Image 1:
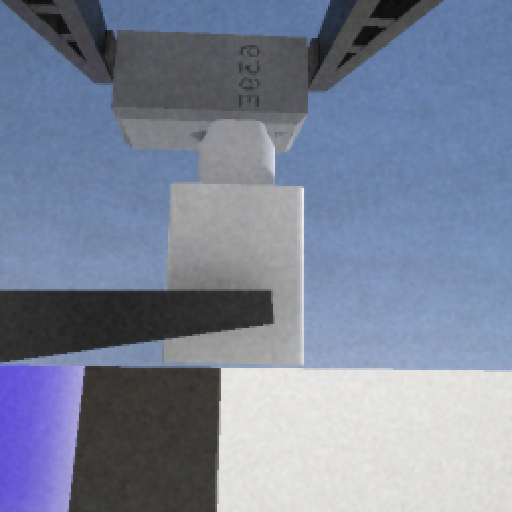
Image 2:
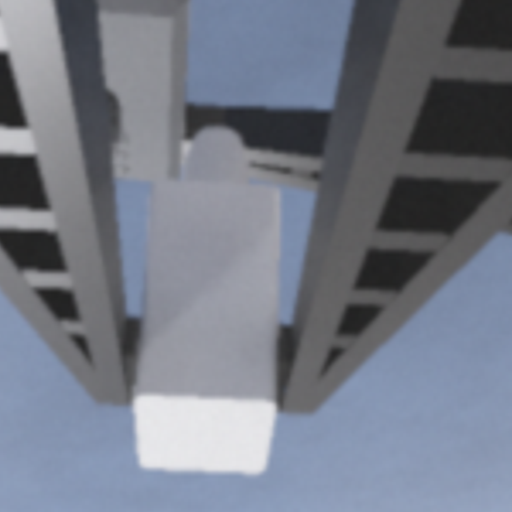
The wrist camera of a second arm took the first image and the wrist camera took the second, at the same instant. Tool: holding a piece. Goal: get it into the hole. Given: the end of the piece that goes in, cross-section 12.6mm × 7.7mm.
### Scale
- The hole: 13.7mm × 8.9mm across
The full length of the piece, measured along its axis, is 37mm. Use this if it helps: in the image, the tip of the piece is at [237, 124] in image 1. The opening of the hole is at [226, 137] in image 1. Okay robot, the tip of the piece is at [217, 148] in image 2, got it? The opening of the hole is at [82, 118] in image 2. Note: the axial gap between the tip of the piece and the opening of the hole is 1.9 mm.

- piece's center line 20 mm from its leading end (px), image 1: [234, 245]
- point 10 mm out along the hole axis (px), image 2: [75, 190]
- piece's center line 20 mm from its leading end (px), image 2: [210, 296]
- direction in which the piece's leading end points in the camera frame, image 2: [0.02, -0.92, 0.40]
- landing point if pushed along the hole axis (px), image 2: [217, 135]
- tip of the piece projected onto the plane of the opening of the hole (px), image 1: [238, 113]
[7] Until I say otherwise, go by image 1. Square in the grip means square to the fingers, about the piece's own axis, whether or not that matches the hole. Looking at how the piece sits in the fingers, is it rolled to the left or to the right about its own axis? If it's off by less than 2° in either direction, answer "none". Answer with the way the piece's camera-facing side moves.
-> none
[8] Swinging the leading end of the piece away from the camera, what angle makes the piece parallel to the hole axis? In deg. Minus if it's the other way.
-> 0
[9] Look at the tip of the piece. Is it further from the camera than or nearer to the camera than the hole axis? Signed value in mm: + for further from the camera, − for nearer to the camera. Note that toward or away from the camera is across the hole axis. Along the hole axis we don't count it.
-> -16
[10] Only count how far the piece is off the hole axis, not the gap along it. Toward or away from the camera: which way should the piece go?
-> Away from the camera
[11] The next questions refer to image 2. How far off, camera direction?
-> 1 mm too far from the camera.
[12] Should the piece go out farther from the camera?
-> No
